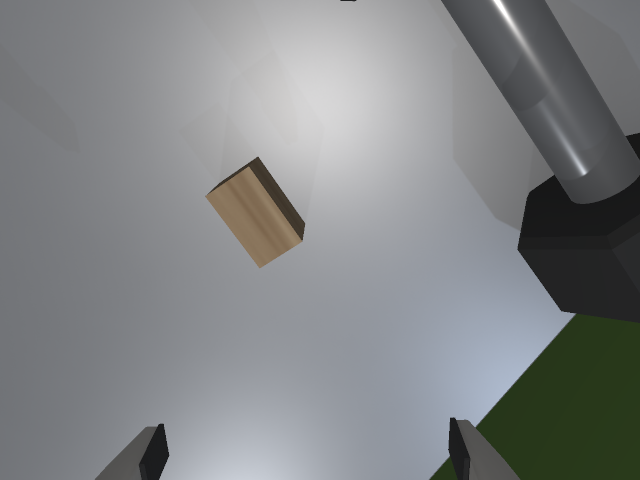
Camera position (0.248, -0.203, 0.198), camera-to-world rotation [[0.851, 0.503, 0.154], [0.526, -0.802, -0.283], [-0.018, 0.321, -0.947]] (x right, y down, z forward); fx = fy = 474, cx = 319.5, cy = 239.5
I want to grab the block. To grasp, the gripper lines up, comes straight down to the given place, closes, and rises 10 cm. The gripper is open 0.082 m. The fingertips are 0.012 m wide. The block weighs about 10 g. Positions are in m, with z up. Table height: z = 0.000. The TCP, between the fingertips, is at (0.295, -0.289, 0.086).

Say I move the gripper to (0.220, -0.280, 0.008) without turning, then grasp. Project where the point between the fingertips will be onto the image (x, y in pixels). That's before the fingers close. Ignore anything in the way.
(173, 209)

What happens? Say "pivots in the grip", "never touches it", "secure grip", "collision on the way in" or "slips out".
collision on the way in

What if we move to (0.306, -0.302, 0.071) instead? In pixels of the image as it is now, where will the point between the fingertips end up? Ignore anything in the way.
(318, 446)

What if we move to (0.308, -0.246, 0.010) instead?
(396, 251)

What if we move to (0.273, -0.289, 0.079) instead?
(246, 389)

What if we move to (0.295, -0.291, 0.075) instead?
(305, 416)

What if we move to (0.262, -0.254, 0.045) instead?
(284, 239)

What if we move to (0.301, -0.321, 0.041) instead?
(285, 419)

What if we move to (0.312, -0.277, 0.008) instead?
(362, 310)
